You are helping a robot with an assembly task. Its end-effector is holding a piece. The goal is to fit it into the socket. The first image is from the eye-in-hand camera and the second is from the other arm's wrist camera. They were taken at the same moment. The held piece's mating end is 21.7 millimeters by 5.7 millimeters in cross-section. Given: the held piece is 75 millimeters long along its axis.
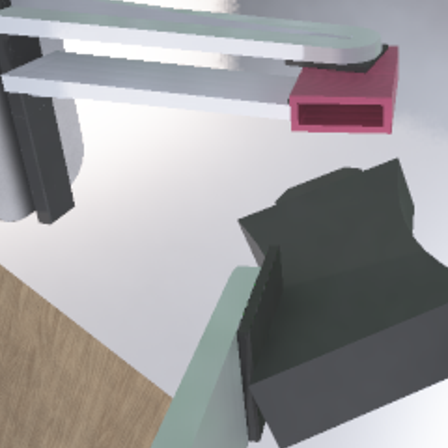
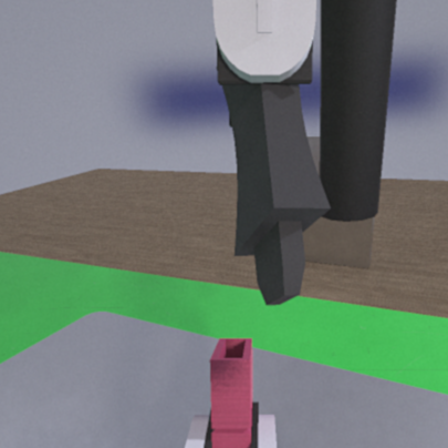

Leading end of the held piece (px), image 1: (318, 184)
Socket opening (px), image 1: (340, 115)
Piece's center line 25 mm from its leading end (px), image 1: (333, 228)
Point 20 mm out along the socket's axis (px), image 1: (330, 149)
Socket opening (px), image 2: (233, 347)
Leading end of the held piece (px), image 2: (281, 300)
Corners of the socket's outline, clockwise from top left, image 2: (225, 339), (245, 339), (242, 357), (218, 357)
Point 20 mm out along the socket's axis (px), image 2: (232, 273)
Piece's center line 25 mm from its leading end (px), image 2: (272, 205)
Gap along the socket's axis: 13.5 mm
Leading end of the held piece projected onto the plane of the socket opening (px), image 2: (281, 351)
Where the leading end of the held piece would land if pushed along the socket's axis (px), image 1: (325, 160)

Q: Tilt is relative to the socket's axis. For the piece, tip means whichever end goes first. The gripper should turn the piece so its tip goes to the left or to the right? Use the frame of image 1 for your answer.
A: So the tip goes to the right.

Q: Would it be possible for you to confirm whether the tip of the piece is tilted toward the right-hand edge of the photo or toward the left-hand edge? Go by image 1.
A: It is tilted toward the left-hand edge.

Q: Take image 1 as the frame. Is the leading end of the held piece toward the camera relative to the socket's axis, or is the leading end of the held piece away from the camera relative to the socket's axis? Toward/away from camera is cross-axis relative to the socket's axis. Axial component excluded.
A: Away

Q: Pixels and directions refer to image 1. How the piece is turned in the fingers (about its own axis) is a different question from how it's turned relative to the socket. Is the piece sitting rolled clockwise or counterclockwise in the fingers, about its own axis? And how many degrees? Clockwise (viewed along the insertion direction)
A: 18 degrees counterclockwise

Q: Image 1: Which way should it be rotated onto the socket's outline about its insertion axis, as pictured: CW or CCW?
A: CW

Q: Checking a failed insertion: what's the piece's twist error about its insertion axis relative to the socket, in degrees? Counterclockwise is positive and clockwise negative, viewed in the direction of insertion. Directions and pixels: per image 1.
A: 17°

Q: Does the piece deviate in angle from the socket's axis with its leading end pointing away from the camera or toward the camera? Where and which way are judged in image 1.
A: Away

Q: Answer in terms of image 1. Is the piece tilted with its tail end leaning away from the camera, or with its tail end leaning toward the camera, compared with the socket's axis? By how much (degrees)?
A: 10 degrees toward

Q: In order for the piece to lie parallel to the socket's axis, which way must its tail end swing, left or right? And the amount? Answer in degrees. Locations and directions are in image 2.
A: 5 degrees right

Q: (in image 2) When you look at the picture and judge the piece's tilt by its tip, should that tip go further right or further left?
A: The tip should go further left.
